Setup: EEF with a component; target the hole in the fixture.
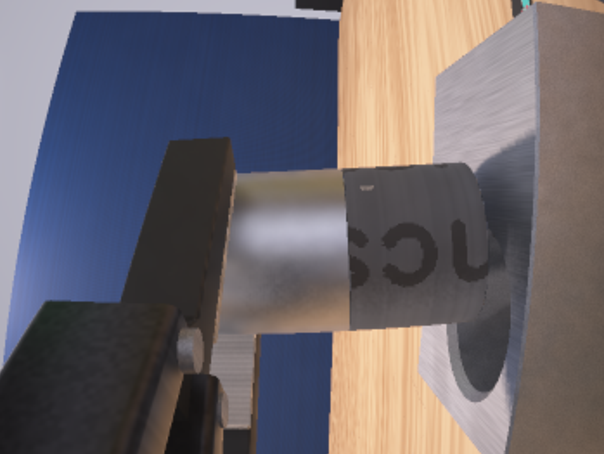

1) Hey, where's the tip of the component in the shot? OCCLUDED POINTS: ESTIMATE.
(466, 242)
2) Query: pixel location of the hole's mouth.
(473, 313)
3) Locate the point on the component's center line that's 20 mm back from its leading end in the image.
(371, 248)
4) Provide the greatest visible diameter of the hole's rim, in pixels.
159 px
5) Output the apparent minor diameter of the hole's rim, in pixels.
57 px
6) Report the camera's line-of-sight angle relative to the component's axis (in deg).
75°
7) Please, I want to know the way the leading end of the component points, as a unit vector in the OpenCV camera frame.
[1.00, -0.05, -0.05]
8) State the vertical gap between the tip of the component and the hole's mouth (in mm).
3.1 mm
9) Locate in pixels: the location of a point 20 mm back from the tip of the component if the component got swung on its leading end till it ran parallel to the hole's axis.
(372, 239)
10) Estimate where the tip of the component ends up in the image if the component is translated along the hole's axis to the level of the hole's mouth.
(480, 242)
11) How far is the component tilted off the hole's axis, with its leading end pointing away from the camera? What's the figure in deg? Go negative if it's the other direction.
-6
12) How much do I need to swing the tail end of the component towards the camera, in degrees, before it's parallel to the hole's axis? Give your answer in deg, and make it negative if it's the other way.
6
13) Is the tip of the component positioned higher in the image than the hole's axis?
Yes
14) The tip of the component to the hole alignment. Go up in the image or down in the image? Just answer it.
Down
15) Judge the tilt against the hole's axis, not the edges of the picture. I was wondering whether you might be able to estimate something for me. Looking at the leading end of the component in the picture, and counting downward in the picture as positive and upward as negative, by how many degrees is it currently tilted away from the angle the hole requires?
-5°
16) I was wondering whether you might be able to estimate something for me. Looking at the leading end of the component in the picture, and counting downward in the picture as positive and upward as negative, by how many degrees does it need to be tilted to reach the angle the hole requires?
+5°
